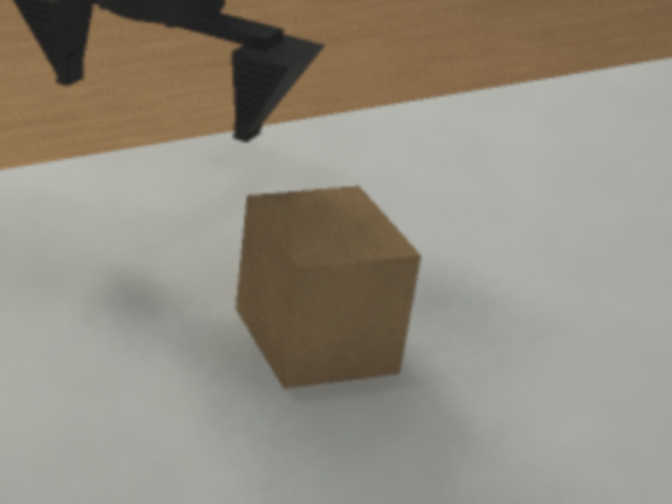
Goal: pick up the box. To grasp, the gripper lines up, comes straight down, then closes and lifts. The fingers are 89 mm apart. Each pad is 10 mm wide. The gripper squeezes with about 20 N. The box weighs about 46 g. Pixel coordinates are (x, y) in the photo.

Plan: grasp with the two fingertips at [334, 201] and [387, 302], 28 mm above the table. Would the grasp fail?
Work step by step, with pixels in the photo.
Way in: a finger hits the box at [388, 249].
Answer: Yes
